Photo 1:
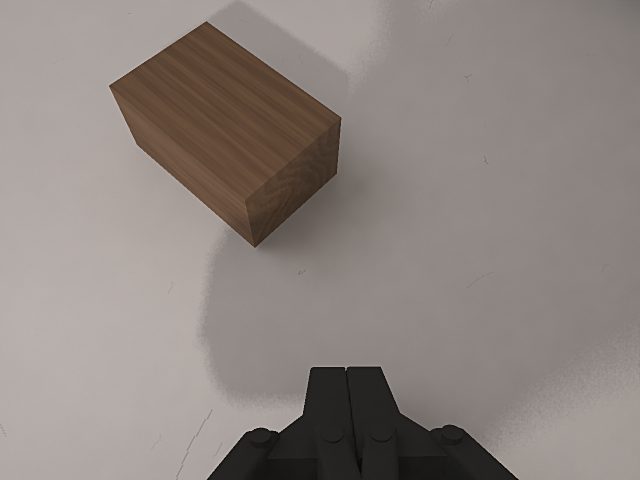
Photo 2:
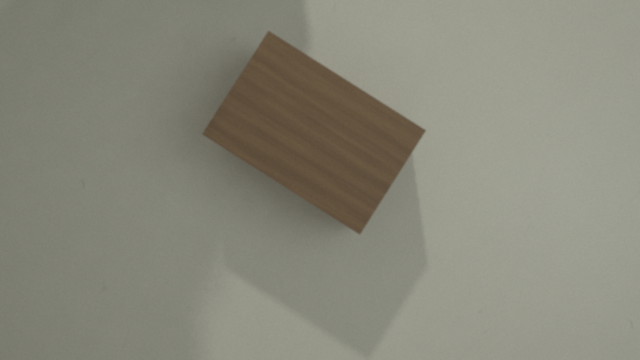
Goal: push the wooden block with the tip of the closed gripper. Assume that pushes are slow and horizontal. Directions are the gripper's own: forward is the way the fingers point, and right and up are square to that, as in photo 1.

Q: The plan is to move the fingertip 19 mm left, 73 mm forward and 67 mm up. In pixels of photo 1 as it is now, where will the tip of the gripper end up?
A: (281, 116)

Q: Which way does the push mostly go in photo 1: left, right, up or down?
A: up

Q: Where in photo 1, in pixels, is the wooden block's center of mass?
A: (230, 132)

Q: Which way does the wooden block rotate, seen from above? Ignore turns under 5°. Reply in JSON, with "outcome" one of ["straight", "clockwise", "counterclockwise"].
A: {"outcome": "counterclockwise"}

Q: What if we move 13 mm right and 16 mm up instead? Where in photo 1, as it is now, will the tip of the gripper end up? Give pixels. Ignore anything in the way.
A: (396, 345)

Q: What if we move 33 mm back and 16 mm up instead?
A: (360, 433)

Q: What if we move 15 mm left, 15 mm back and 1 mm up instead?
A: (288, 433)
